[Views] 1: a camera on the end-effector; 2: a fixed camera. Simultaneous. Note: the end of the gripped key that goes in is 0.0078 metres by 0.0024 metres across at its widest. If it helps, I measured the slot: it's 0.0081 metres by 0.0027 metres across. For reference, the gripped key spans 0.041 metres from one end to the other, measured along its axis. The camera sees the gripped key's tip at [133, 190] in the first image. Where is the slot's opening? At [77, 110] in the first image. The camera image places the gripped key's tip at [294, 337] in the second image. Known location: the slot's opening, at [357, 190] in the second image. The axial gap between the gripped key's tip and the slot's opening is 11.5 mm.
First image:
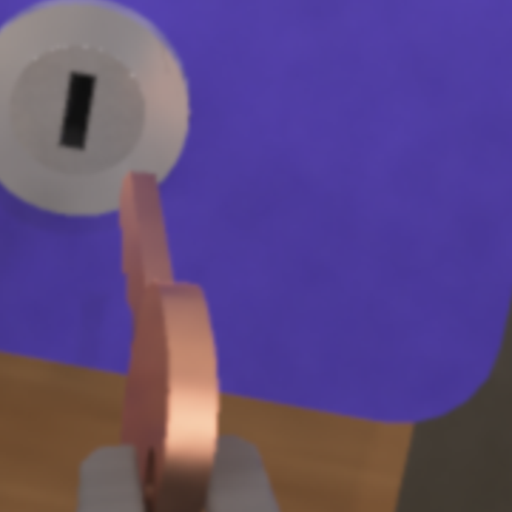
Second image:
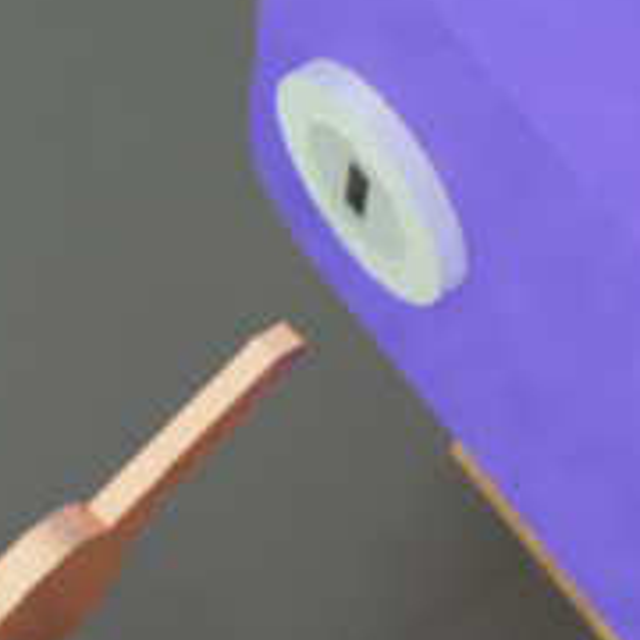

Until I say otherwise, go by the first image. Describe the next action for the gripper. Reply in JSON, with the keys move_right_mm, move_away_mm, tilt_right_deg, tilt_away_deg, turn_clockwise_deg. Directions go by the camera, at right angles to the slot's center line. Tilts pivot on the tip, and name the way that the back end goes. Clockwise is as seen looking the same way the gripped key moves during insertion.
{"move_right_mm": -7.1, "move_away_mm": -2.2, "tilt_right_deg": -10, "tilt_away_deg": -9, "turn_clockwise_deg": 0}
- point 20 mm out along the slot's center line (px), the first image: [55, 185]
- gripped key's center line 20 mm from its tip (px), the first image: [151, 324]
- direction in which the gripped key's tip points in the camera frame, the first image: [-0.07, -0.37, 0.93]
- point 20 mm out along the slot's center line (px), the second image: [163, 314]
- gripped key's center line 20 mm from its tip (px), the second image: [126, 507]
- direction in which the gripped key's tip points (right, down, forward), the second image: [0.71, -0.70, 0.11]
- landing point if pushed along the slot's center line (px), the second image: [405, 265]
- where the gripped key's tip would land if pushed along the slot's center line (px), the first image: [140, 147]
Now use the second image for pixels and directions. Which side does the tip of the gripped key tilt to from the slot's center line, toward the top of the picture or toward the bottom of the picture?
up
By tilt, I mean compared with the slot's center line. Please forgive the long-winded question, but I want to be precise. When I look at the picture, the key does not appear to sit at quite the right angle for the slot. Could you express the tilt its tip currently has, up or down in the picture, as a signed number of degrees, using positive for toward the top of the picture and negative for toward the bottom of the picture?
+12.2°
